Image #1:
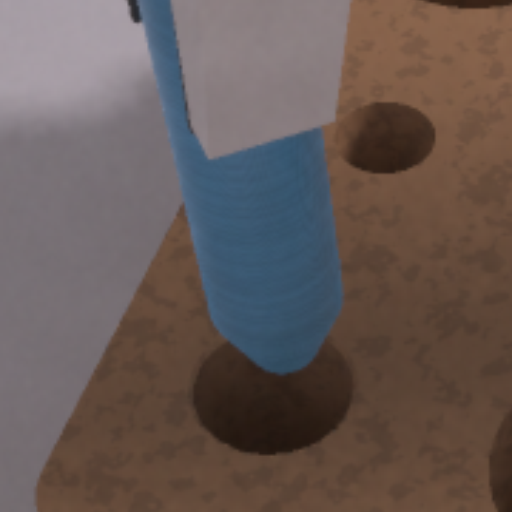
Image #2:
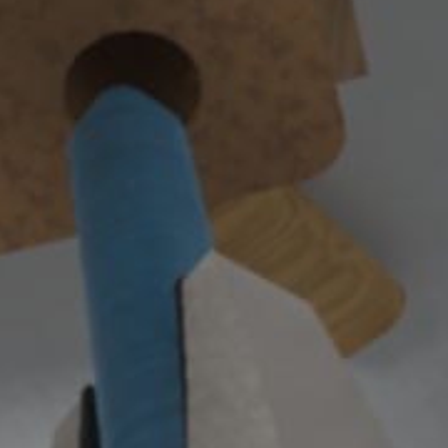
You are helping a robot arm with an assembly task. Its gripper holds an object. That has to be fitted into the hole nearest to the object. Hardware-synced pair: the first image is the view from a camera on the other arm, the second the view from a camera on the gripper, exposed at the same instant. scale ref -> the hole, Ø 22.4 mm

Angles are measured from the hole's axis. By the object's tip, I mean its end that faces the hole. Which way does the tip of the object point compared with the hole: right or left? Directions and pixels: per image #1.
Right

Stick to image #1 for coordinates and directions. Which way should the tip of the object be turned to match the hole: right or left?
Left

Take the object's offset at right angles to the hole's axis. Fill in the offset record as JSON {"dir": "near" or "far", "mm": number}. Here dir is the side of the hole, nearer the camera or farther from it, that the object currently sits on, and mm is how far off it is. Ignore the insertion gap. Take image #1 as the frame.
{"dir": "far", "mm": 1}

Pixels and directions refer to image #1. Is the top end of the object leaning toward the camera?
Yes

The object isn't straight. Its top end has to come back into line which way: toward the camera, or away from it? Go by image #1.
away

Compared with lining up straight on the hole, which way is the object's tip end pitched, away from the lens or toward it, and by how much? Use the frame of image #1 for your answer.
Away from the lens, 3°

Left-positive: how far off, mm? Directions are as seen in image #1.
-2 mm
